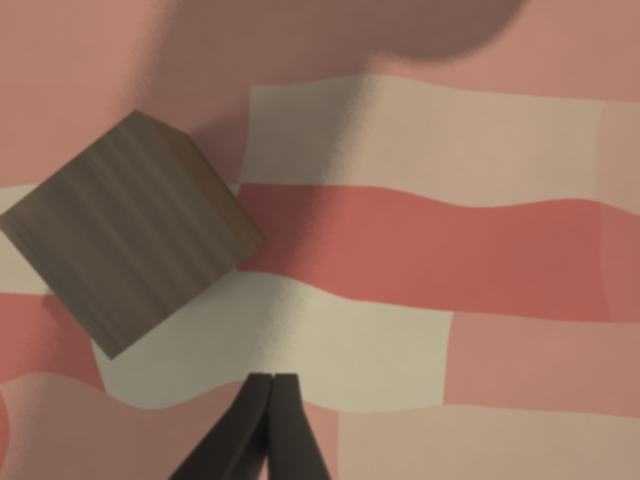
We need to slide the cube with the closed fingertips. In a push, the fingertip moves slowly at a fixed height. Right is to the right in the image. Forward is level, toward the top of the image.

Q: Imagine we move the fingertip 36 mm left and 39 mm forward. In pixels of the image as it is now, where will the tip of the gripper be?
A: (152, 275)

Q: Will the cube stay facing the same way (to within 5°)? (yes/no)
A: no
